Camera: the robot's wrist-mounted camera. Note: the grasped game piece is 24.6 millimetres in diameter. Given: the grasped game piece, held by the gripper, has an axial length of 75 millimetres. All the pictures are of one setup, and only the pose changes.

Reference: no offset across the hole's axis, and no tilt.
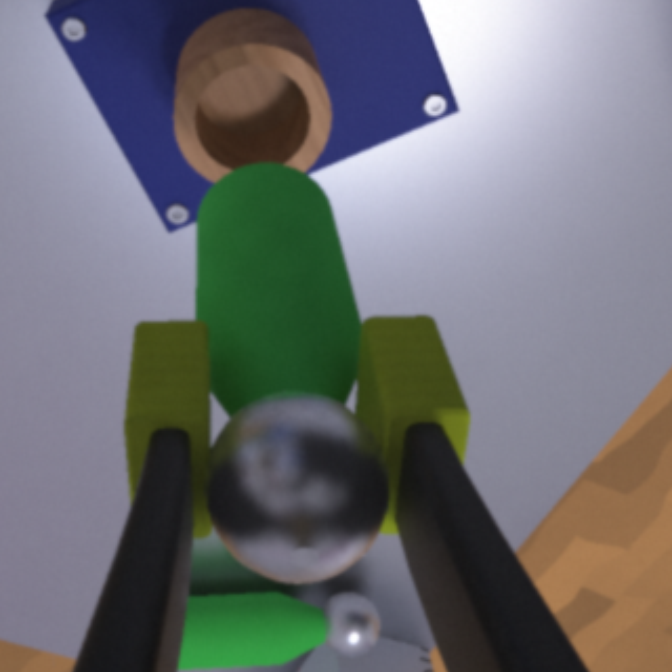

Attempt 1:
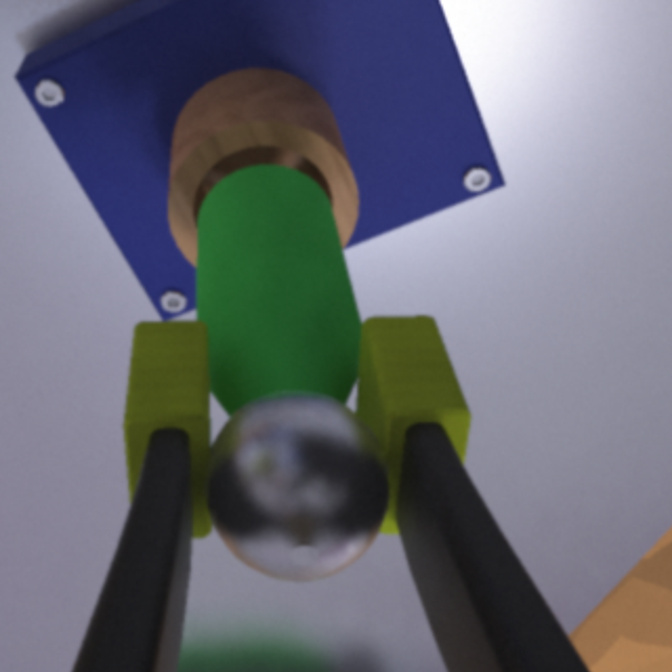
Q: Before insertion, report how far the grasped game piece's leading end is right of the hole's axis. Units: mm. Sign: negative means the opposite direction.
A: 0

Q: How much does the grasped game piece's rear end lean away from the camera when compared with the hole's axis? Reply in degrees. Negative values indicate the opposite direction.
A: -1

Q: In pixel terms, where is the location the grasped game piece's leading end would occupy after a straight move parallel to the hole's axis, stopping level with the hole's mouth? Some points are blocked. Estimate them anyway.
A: (263, 209)

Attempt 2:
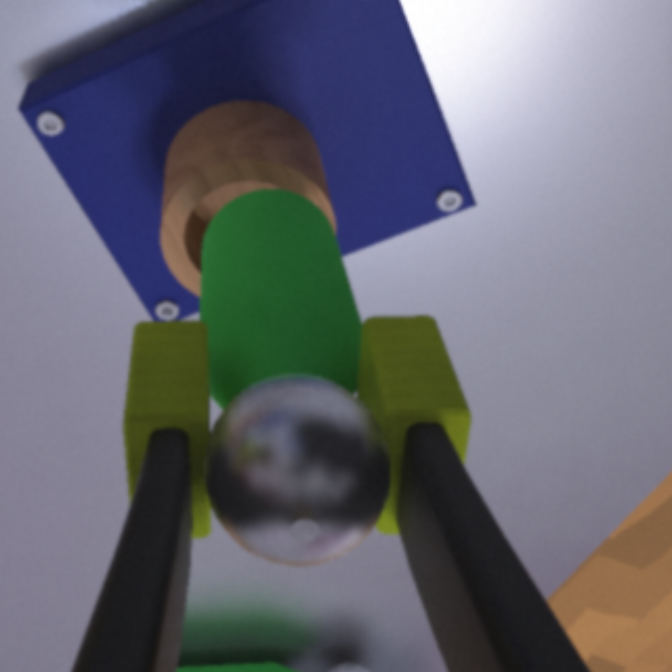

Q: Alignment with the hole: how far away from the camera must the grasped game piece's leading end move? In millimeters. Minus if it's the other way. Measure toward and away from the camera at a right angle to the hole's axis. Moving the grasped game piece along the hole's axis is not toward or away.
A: 7

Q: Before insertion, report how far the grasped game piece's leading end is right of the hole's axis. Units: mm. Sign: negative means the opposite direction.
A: 4

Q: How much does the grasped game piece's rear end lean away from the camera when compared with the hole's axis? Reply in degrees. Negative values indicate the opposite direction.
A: -10

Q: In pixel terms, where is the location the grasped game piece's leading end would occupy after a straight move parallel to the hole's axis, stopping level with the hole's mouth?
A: (264, 205)

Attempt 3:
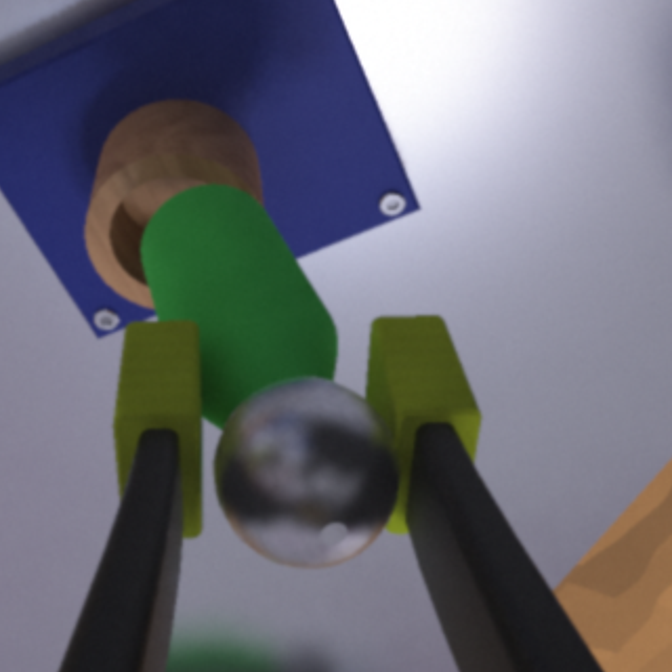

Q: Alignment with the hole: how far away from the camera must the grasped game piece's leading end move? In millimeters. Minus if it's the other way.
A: 5

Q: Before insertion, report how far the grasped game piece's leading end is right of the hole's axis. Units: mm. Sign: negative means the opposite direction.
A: 6

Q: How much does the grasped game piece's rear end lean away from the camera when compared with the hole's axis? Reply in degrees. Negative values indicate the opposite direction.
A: -6

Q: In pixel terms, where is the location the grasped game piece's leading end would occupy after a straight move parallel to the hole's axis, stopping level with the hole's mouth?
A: (208, 214)

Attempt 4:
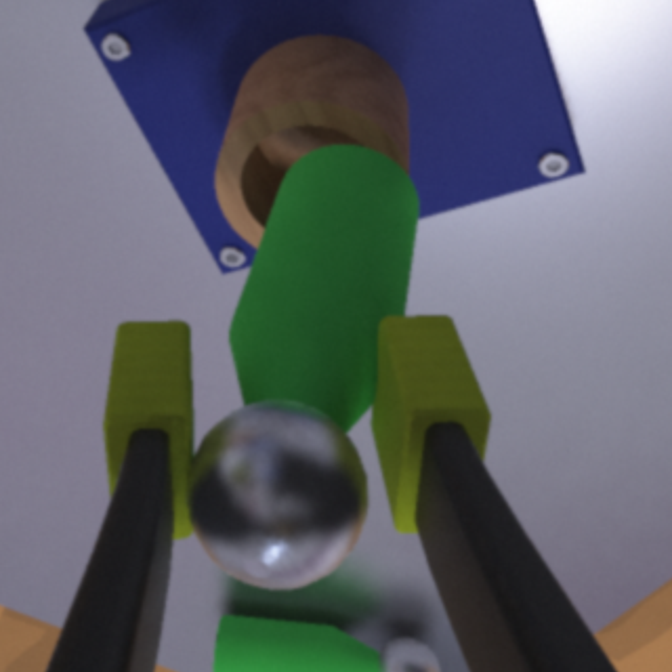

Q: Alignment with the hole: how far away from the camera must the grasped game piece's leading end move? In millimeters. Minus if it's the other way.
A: 1

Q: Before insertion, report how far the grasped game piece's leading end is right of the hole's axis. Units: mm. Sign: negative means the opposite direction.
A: 7

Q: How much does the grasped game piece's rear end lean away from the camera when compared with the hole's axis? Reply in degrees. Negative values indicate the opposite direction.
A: 0

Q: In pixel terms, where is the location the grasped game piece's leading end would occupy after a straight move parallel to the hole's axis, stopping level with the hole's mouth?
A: (349, 186)

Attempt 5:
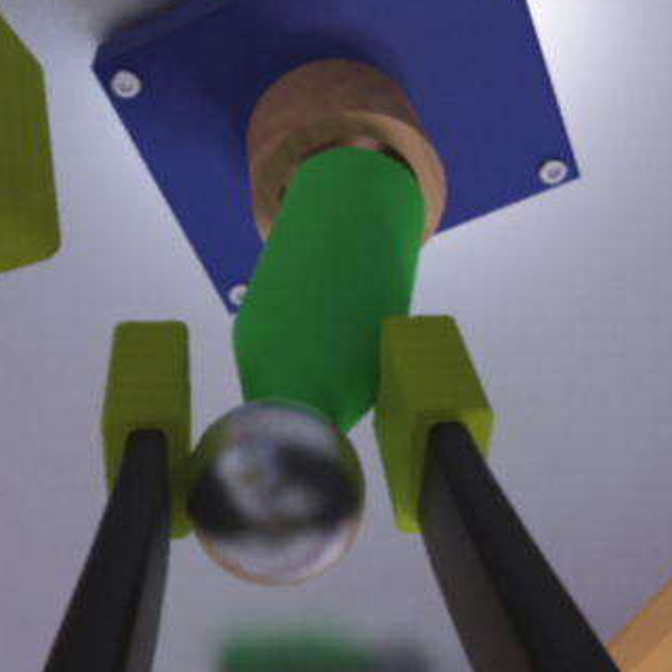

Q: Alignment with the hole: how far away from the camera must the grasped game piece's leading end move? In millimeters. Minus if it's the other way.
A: 2

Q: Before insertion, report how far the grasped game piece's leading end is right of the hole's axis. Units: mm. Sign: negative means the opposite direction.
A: 1

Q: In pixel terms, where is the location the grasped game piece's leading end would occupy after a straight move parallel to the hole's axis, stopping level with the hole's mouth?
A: (349, 189)

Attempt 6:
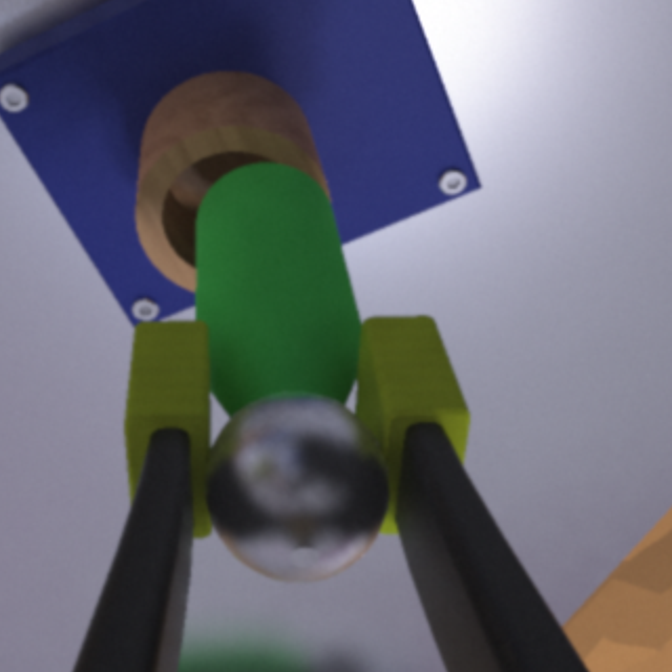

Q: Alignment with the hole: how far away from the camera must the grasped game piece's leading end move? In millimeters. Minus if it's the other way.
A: -1

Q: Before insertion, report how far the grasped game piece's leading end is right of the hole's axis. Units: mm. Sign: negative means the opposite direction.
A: 5

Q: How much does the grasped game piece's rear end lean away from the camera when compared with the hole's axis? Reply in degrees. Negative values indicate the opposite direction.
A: 0

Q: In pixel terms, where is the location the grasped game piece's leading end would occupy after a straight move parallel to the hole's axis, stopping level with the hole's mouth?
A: (264, 219)

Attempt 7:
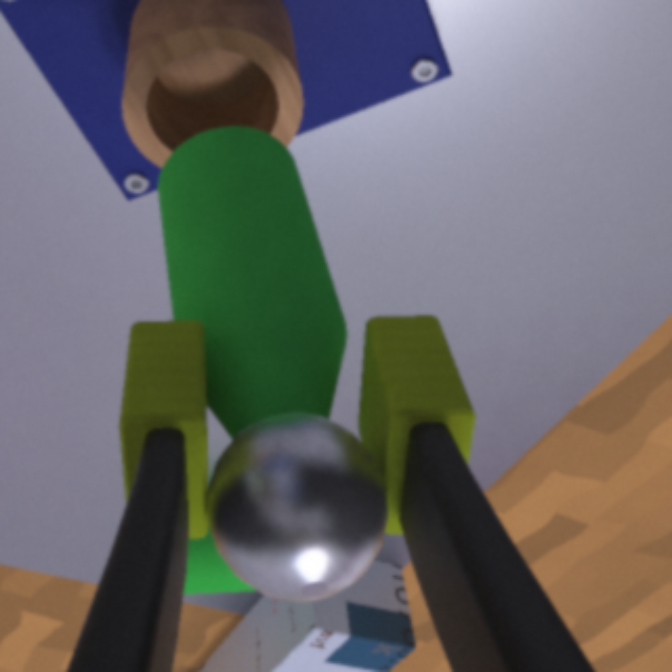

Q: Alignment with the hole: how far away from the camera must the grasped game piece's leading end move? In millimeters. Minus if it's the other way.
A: 1

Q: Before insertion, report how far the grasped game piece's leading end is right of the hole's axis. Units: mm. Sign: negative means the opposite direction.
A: 2

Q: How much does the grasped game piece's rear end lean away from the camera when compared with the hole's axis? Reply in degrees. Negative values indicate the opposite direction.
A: 1

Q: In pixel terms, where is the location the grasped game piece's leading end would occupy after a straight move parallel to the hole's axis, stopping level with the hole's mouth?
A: (224, 104)
